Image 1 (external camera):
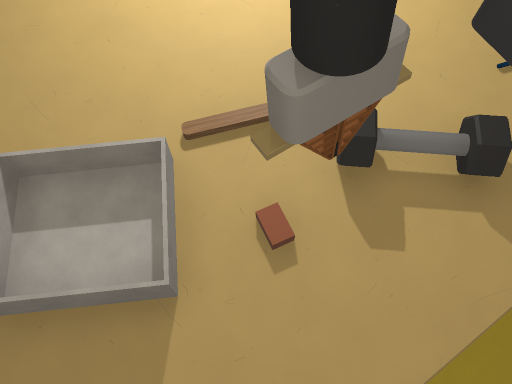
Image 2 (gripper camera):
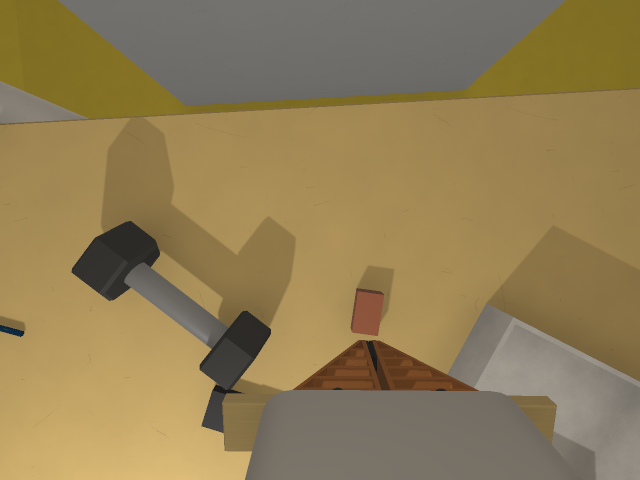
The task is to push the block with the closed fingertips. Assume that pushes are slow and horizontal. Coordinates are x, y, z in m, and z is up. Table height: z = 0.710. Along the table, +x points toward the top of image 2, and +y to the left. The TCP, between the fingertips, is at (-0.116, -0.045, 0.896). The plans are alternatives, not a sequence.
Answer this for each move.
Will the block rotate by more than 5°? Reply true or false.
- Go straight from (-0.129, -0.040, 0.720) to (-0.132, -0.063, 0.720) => true
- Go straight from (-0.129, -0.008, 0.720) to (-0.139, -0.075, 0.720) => true
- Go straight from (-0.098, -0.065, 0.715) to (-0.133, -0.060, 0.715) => true
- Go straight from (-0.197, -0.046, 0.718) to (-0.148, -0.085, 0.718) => true
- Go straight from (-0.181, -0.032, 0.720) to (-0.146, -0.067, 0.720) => true
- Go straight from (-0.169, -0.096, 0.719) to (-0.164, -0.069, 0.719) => true
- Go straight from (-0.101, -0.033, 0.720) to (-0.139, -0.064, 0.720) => true
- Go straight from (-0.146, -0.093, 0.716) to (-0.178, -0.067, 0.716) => true
